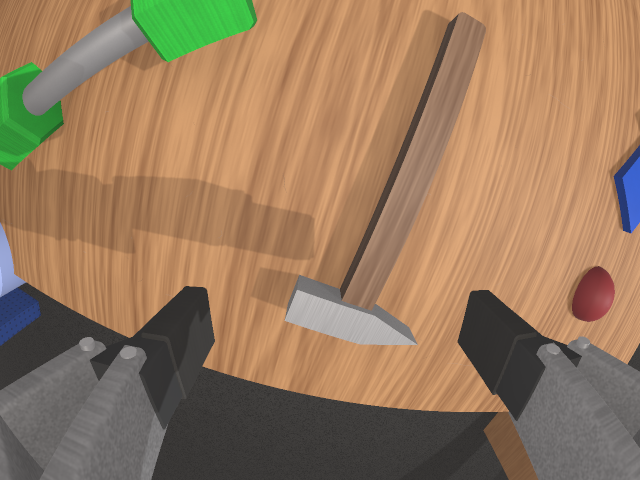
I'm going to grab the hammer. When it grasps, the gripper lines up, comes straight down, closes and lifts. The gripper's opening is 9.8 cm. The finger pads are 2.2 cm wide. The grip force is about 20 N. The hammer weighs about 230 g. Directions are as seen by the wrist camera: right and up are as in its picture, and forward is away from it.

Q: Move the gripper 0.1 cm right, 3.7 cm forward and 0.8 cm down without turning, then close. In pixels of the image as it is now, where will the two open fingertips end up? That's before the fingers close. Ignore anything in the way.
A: (240, 313) and (432, 315)

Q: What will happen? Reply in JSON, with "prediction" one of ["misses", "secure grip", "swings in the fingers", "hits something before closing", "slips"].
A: {"prediction": "misses"}
